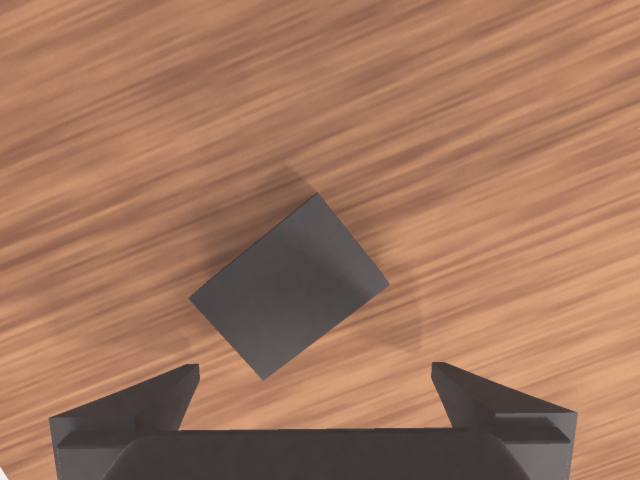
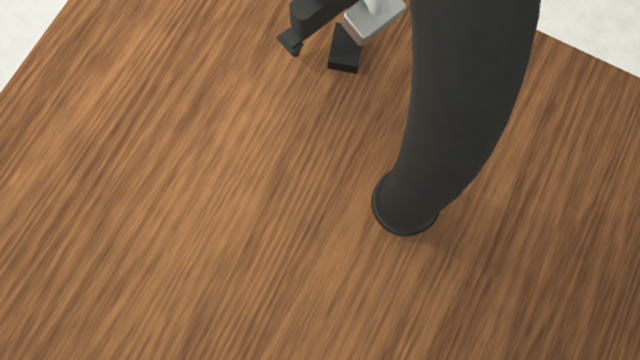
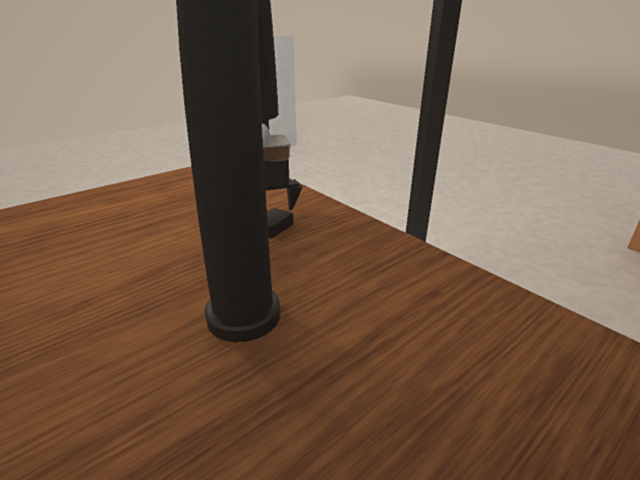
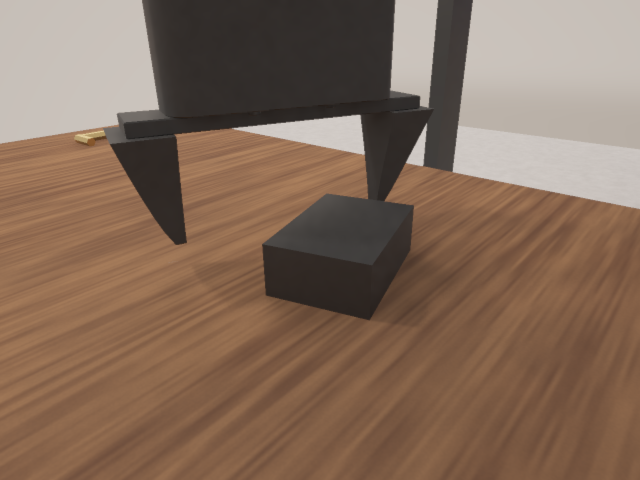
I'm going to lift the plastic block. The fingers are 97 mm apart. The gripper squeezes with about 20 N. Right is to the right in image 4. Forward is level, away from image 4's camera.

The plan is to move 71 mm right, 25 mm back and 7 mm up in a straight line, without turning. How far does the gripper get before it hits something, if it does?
About 41 mm
